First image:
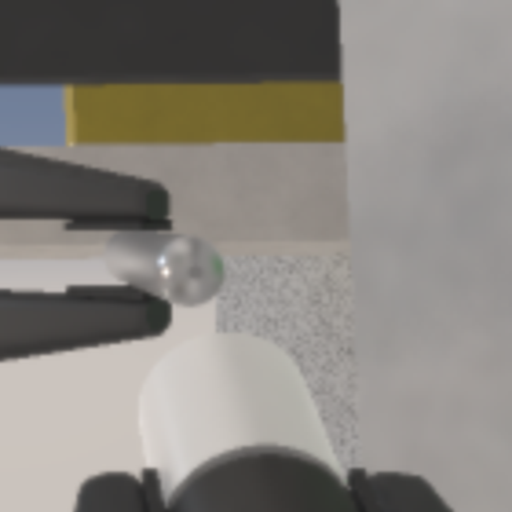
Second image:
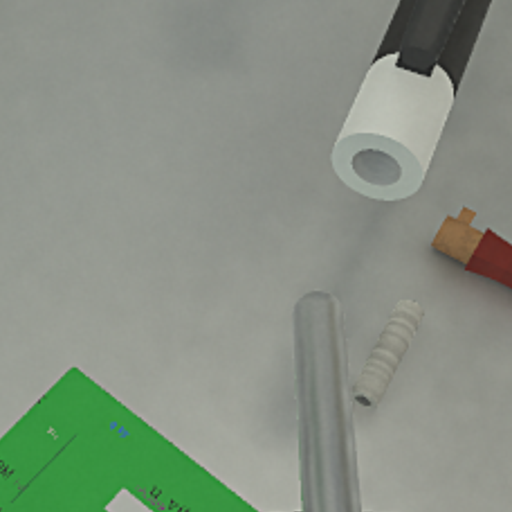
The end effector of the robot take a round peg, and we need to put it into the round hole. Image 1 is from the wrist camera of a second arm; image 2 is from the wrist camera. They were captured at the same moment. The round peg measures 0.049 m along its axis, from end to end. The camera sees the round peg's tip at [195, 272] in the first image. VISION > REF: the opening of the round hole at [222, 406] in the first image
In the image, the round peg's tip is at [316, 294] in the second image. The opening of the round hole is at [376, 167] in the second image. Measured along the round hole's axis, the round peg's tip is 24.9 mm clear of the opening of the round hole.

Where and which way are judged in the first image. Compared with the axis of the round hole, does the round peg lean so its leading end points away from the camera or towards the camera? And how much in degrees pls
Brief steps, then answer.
Leading end at [195, 272]
30 mm back along its center line: [152, 261]
If it were straight, that would be at [162, 166]
The difference has a component of 79.6 px away from the camera
At about 7.4 px/mm, that's 79.6 / 7.4 = 10.8 mm
Its rear end leans asin(10.8 / 30) = 21° that way, so its leading end points towards the camera
So: Towards, 21°
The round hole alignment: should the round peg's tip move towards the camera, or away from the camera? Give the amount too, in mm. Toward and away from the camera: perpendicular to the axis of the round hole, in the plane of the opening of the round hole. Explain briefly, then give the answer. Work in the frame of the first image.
The first image: leading end at [195, 272], round hole at [222, 406]
The second image: leading end at [316, 294], round hole at [376, 167]
Let g be the gap along the axis, d the offset away from the first image's camera, and s the offset to the right in the first image
s ≈ 1.2 mm
In the first image it looks 13.9 mm out along the axis: 0.53 g - 0.85 d + 0.01 s = 13.9
In the second image it looks 19.7 mm out along the axis: 0.77 g + 0.16 d + 0.62 s = 19.7
Solving: g = 24.8 mm, d = -0.9 mm
So: Away, 0.9 mm
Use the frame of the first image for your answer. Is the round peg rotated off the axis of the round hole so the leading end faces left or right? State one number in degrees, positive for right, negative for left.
9
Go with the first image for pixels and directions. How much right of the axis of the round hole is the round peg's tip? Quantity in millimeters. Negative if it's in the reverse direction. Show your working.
Leading end at [195, 272], round hole at [222, 406]
Gap along the axis ≈ 24.9 mm
Pushed straight in, it lands at [234, 396]
Its miss has a component of 13.8 px right
Scale that way ≈ 11.52 px/mm
Offset = 13.8 / 11.52 = 1.2 mm
So: 1.2
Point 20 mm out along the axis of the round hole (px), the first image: [192, 303]
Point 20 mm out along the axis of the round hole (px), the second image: [334, 267]
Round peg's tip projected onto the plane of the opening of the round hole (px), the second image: [368, 169]
